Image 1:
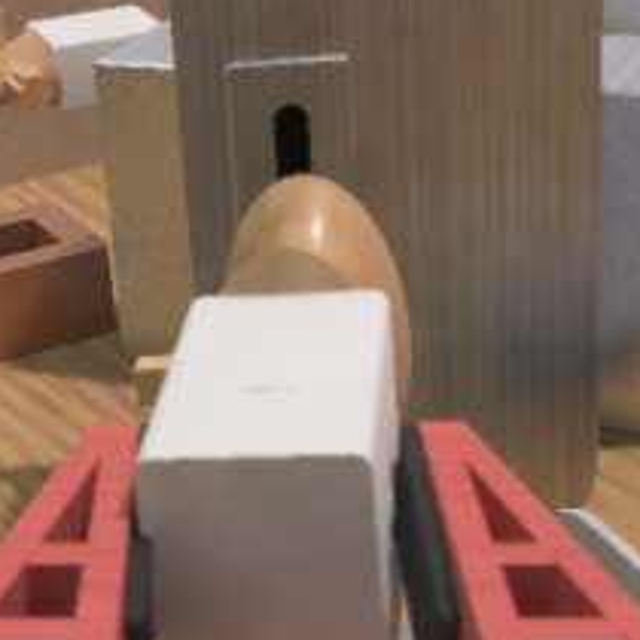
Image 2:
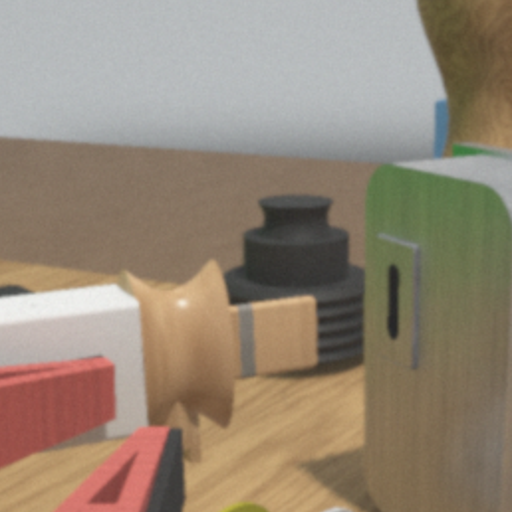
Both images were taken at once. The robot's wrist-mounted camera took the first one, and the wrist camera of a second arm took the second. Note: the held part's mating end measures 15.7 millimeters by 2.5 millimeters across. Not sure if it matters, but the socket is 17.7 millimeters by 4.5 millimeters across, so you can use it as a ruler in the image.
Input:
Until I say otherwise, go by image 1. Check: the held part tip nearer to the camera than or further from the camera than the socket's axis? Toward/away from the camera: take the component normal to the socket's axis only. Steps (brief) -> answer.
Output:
Image 1: tip at (331,258), socket at (294,172)
Image 2: tip at (314,331), socket at (393,302)
Let g be the gap along the axis, d the offset away from image 1's camera, and s the offset to the right in image 1
s ≈ 3.6 mm
In image 1 it looks 9.8 mm out along the axis: 0.33 g + 0.94 d - 0.02 s = 9.8
In image 2 it looks 17.6 mm out along the axis: 0.83 g + 0.17 d - 0.53 s = 17.6
Solving: g = 23.0 mm, d = 2.4 mm
Answer: further
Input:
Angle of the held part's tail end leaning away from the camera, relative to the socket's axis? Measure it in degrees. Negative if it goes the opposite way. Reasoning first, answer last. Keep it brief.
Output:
If it were straight, the held part would be seen about 22° from end-on
It's seen about 23° from end-on
Its tail end leans 23 - 22 = 1° further from the camera, so its tip points nearer to the camera
Answer: 1
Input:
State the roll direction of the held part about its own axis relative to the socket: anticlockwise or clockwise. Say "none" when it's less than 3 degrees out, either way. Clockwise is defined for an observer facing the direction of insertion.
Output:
none
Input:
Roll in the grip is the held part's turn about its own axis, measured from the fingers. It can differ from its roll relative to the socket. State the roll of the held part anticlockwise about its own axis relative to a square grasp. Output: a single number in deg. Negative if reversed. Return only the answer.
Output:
6
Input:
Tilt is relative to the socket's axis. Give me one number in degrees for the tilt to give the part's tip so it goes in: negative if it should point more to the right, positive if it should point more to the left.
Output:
+6°
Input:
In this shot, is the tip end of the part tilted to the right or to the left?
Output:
It's tilted to the right.
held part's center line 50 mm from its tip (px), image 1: (289,484)
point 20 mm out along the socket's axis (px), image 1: (297,231)
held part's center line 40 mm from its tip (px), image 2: (130,358)
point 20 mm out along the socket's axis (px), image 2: (317,315)
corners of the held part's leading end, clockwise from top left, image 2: (310,297), (315,299), (317,365), (312,362)
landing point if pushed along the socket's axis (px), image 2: (402,315)
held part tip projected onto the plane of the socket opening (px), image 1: (324,188)
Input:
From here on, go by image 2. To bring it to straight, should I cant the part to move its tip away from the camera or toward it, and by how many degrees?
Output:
Tip away from the camera, 6°
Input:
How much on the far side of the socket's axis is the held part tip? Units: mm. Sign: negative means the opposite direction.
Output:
-2.7
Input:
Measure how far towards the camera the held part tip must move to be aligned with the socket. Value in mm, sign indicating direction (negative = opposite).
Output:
-2.7
